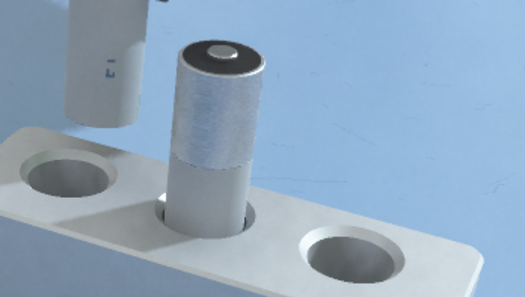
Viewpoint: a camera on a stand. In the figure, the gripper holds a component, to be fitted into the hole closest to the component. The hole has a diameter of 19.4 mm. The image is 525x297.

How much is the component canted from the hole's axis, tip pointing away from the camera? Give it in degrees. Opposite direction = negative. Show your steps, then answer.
If it were straight, the component would be seen about 63° from end-on
It's seen about 68° from end-on
Its upper end leans 68 - 63 = 5° further from the camera, so its tip points nearer to the camera
Final answer: -5
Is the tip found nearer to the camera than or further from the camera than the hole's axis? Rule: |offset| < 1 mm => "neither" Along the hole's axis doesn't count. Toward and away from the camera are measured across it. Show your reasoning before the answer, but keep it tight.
Tip at (101, 114), hole at (68, 172)
Gap along the axis ≈ 8.5 mm
Pushed straight in, it lands at (99, 146)
Its miss has a component of 27.6 px further from the camera
Scale that way ≈ 2.03 px/mm
Offset = 27.6 / 2.03 = 13.6 mm
Final answer: Further
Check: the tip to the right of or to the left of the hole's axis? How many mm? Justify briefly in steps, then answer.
Tip at (101, 114), hole at (68, 172)
Gap along the axis ≈ 8.5 mm
Pushed straight in, it lands at (99, 146)
Its miss has a component of 30.1 px to the right
Scale that way ≈ 4.15 px/mm
Offset = 30.1 / 4.15 = 7.3 mm
Final answer: 7.3 mm right
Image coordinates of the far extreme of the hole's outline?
(69, 152)
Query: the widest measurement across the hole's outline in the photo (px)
82
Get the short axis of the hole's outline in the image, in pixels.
41
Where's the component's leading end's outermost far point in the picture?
(101, 100)
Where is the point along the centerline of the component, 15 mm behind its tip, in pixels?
(105, 54)
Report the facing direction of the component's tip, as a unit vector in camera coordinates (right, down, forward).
[-0.08, 0.83, 0.55]
